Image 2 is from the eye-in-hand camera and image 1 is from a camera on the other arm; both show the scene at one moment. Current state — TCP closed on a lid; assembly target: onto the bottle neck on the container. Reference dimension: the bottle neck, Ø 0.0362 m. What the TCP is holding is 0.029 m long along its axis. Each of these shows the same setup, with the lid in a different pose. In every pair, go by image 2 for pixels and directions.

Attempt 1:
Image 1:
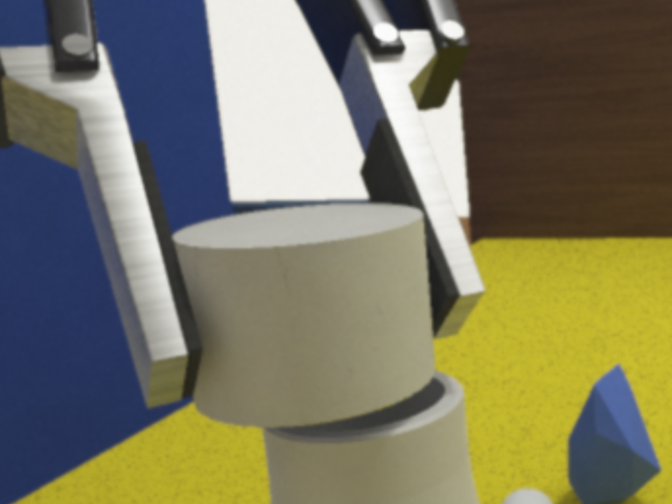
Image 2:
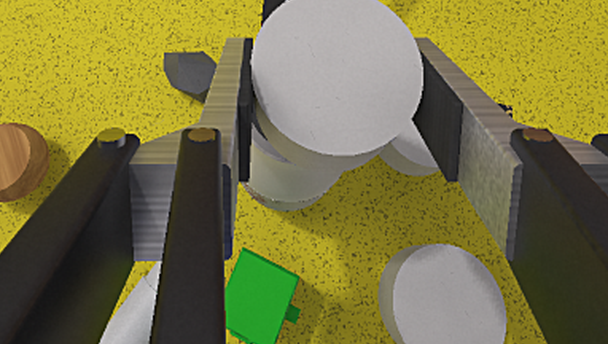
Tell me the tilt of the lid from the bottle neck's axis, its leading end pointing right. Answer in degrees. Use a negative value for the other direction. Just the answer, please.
0.5
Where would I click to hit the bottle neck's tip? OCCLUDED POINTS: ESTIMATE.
(297, 99)
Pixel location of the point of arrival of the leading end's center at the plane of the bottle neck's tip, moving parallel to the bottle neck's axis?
(323, 101)

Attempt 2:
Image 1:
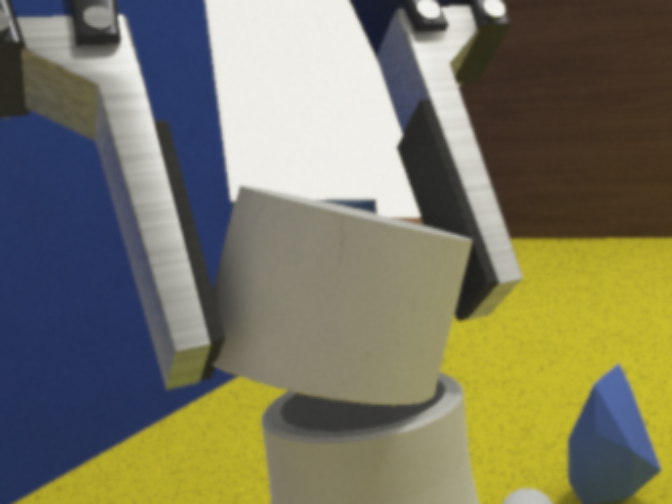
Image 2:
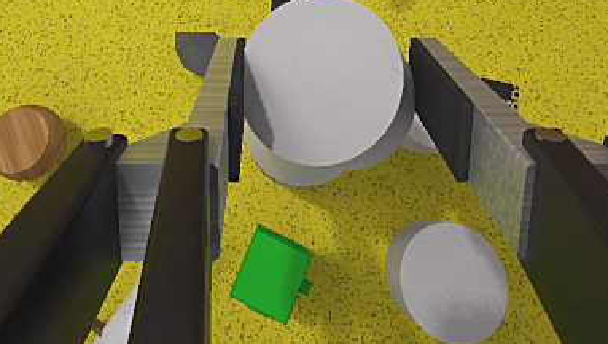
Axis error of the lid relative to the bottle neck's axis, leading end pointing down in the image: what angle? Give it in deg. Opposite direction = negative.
0.1
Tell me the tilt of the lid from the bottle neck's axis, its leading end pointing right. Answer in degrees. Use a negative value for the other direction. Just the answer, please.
20.6
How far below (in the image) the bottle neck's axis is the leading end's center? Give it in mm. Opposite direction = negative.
-0.2
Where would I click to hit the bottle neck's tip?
(314, 99)
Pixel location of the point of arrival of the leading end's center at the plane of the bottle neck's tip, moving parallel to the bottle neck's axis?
(339, 98)

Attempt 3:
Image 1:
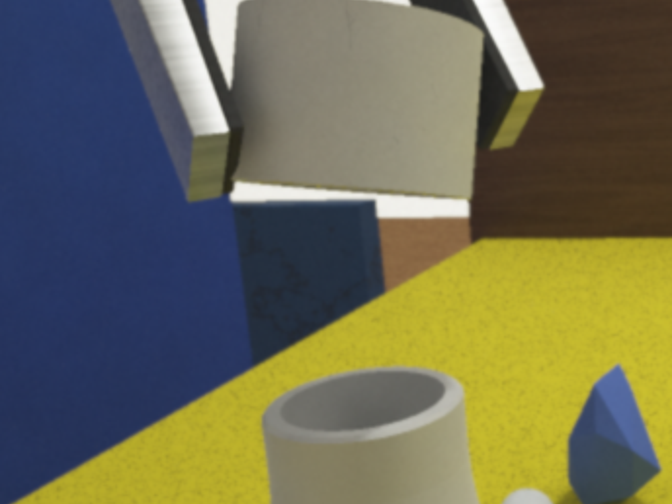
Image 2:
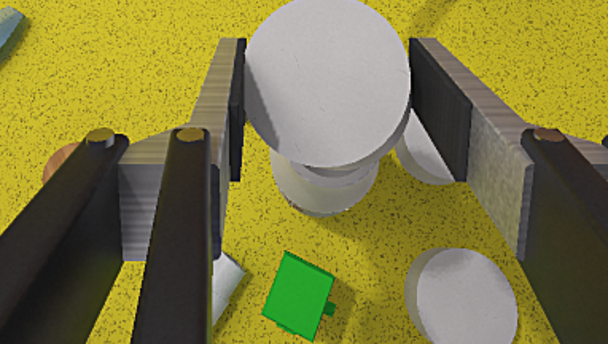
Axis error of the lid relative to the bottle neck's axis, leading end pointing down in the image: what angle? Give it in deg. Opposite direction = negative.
-4.6
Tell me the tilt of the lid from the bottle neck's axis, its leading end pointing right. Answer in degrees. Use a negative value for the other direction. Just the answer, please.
12.2
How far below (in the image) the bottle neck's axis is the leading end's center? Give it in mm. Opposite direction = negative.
-4.0
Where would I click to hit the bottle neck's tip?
(330, 132)
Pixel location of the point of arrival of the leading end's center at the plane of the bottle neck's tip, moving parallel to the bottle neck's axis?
(329, 120)

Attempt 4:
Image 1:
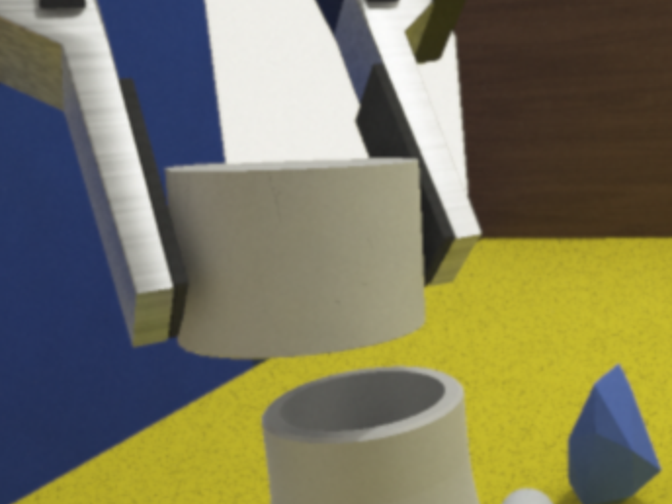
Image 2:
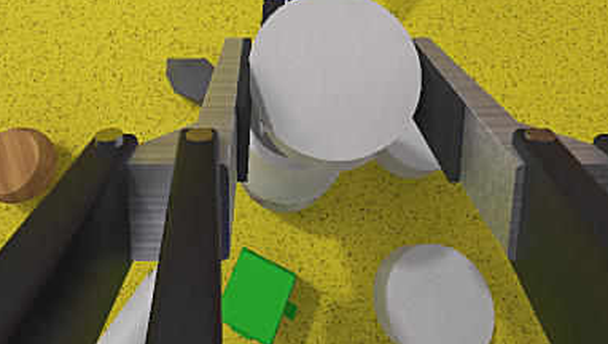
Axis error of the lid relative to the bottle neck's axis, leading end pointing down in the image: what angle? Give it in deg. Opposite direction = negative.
-2.5
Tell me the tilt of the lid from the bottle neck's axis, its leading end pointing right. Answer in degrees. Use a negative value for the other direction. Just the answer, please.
3.9
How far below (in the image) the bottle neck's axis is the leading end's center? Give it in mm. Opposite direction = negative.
-0.1
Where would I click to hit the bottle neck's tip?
(294, 108)
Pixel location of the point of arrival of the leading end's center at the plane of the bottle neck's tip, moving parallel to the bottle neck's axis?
(323, 108)

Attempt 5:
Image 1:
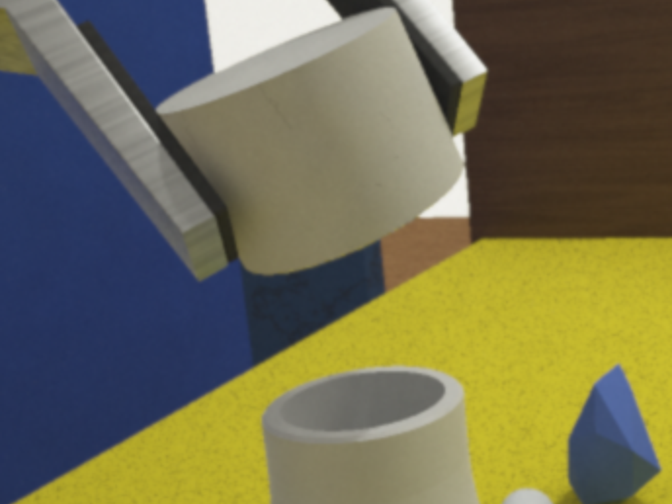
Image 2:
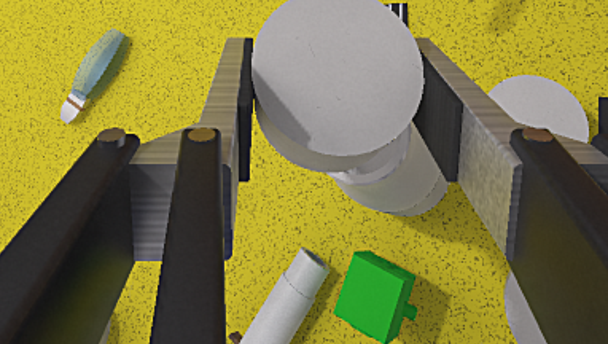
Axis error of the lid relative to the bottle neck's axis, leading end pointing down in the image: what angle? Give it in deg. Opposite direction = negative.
0.8
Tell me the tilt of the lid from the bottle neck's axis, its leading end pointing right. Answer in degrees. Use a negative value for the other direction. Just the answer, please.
-21.3
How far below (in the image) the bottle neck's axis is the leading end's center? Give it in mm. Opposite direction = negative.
-2.8
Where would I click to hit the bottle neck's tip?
(356, 128)
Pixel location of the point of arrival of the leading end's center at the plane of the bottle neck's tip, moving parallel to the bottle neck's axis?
(352, 120)
